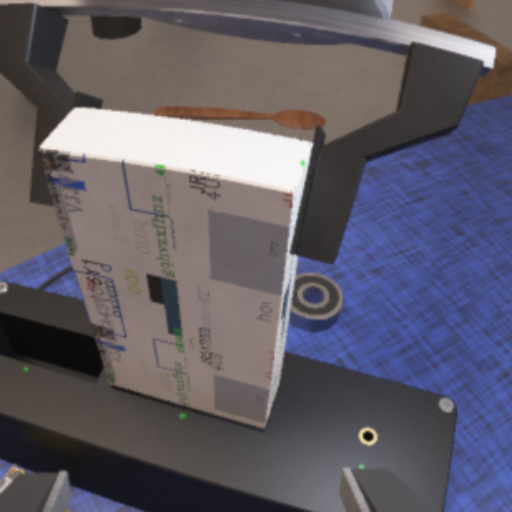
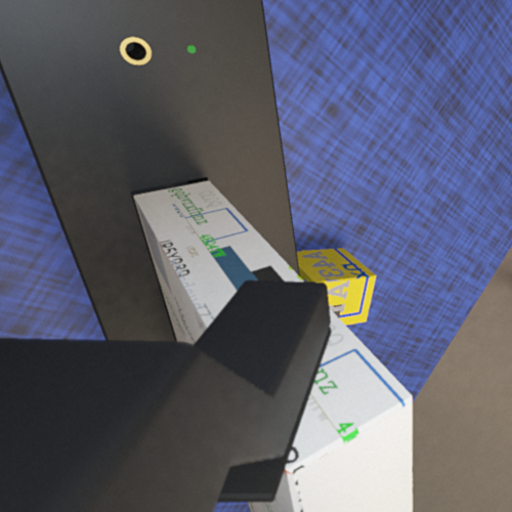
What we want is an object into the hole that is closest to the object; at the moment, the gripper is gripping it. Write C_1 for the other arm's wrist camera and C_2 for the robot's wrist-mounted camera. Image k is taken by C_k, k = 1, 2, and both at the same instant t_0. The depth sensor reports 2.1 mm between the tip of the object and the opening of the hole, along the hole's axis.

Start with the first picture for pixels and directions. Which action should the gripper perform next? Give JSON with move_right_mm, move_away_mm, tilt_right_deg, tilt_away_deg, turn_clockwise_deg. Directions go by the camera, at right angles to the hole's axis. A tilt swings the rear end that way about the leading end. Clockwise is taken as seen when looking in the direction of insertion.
{"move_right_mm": 0.0, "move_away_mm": 0.0, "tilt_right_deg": 0, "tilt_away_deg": 0, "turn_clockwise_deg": 0}
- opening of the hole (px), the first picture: (194, 387)
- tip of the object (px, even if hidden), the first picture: (193, 384)
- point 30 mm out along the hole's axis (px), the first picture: (189, 340)
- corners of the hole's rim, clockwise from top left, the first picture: (130, 346), (279, 387), (264, 433), (110, 388)
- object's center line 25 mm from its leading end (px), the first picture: (190, 345)
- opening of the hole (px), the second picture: (193, 271)
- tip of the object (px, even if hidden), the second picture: (194, 274)
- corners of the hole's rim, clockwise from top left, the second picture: (129, 191), (207, 176), (241, 332), (180, 356)
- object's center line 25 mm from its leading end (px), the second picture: (218, 313)
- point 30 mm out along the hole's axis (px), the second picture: (222, 318)
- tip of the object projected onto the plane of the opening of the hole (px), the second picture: (193, 271)
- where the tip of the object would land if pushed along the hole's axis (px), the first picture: (194, 387)
